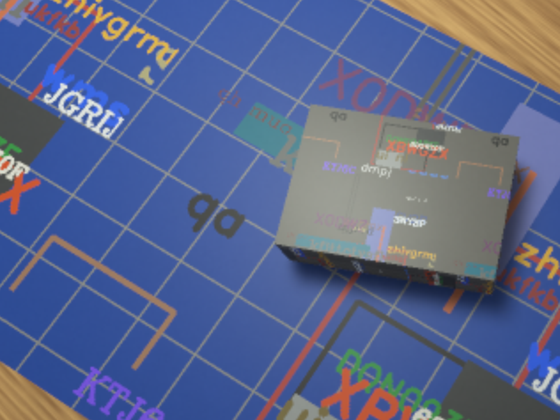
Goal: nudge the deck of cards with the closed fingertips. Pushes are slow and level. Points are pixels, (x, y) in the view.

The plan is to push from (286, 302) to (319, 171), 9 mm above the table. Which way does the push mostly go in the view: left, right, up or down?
up

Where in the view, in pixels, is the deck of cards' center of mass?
(402, 200)

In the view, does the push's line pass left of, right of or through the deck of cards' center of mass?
Left of it

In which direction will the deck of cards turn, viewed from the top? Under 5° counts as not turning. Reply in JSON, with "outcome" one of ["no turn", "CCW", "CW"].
{"outcome": "CW"}
